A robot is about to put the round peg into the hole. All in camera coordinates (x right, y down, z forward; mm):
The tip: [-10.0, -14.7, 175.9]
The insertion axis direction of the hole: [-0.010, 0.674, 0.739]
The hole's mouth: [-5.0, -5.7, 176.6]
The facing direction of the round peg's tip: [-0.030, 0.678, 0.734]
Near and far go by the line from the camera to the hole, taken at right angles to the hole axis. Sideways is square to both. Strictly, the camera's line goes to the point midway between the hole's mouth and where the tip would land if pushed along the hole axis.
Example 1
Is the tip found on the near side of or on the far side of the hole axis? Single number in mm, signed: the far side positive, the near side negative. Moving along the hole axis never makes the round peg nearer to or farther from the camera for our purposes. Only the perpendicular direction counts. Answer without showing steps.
+6.3
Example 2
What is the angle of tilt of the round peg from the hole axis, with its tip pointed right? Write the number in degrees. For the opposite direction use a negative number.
-1
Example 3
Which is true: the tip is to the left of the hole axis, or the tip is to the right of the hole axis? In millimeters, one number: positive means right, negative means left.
-4.8
